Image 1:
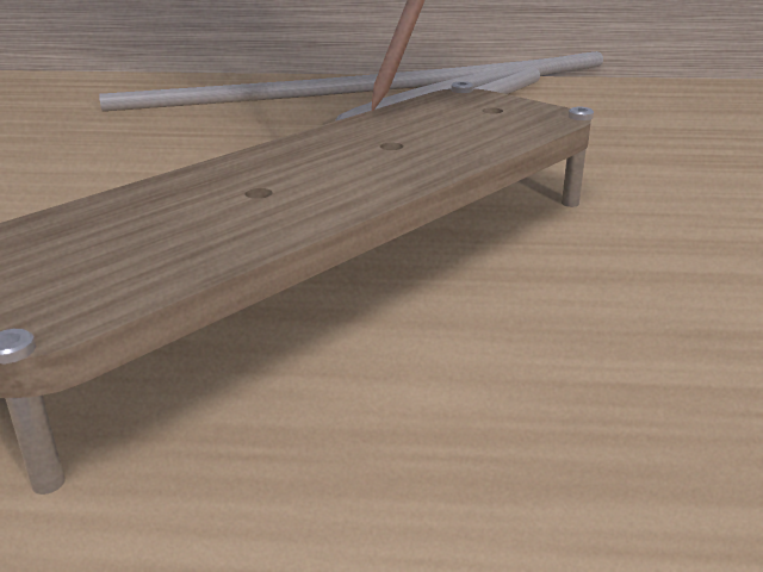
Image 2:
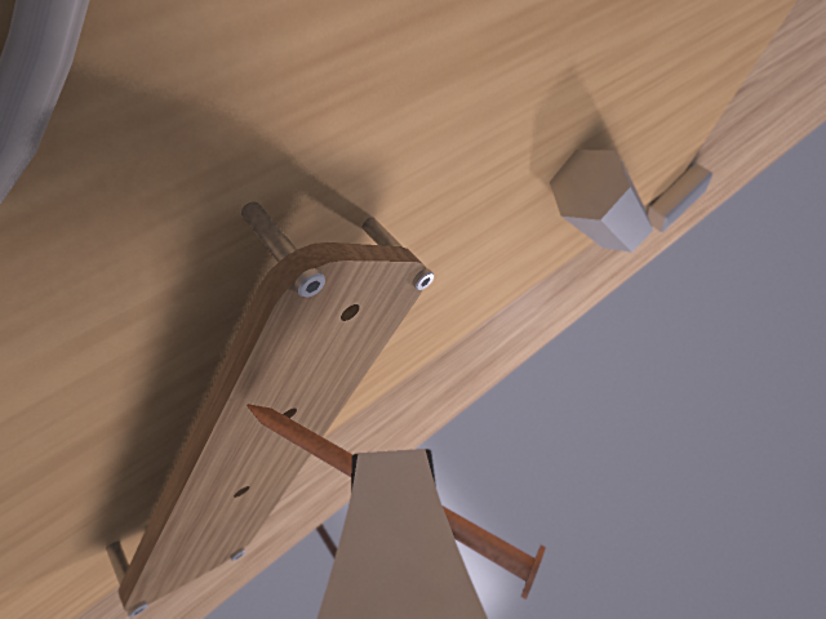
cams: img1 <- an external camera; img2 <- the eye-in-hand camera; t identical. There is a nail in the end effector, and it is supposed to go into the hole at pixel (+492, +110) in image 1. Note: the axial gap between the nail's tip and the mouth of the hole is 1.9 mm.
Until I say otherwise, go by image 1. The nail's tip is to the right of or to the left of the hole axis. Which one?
Left
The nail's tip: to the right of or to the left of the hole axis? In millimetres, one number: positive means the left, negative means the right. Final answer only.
33.0
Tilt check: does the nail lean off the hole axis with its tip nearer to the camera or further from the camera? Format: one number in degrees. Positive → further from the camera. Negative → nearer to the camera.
-10
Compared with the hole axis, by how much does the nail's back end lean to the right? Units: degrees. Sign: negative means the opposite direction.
22
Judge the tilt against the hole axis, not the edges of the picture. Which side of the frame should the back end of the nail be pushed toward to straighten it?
Left
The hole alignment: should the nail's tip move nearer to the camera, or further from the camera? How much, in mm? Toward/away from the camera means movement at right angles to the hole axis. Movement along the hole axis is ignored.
Further, 8.0 mm
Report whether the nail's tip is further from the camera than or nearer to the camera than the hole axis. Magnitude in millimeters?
Nearer, 8.0 mm
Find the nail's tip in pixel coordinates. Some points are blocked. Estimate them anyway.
(372, 110)
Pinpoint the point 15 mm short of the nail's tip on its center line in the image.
(393, 57)
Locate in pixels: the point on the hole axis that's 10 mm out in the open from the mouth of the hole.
(494, 74)
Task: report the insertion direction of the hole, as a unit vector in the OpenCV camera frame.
[0.01, 0.88, 0.48]
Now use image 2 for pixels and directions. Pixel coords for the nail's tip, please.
(247, 405)
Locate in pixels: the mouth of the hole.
(350, 312)
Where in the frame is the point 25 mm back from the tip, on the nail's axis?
(326, 451)
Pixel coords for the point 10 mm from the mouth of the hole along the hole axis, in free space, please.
(373, 339)
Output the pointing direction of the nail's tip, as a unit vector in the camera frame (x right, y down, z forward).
[-0.85, -0.33, 0.41]
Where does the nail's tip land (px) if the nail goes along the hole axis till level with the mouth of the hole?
(244, 399)
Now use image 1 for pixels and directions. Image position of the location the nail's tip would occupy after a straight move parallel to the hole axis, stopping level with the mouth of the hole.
(372, 117)
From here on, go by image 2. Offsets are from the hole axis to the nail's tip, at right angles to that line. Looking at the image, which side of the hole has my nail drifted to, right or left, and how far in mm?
Left, 33.6 mm
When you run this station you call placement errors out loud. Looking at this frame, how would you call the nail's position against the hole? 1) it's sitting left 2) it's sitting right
1
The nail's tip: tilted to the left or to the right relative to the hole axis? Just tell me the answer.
Left
